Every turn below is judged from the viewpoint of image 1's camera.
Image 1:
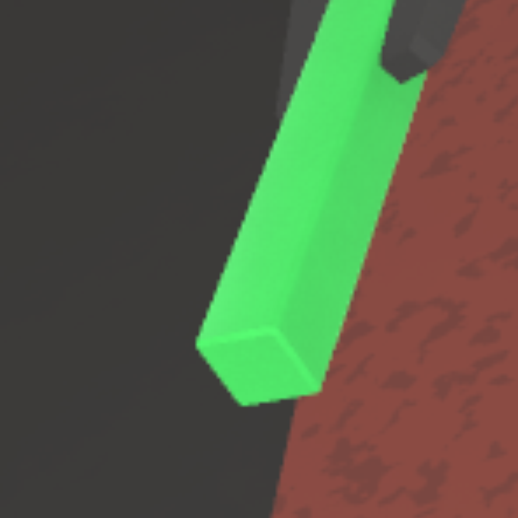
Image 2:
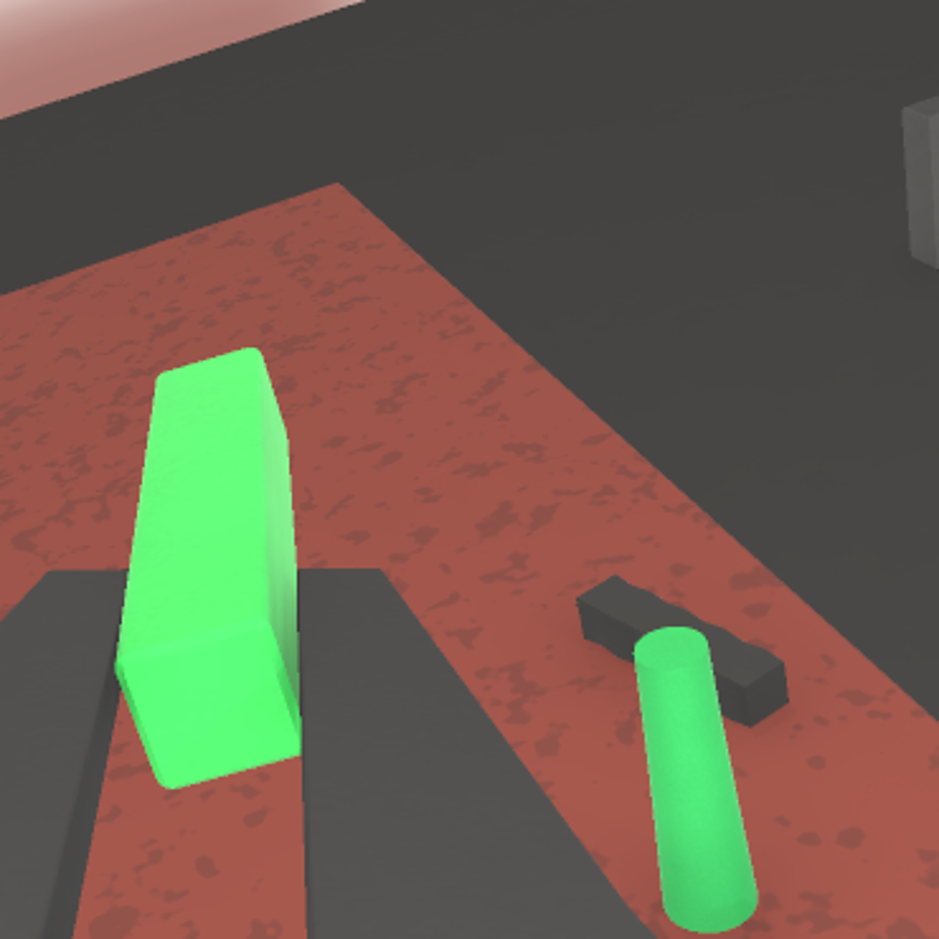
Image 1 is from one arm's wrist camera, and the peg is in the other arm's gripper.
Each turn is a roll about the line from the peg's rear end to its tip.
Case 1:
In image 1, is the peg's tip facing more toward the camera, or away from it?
toward

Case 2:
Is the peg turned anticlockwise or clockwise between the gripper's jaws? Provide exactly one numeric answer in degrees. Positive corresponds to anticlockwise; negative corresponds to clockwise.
-16

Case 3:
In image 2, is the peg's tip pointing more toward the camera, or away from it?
away
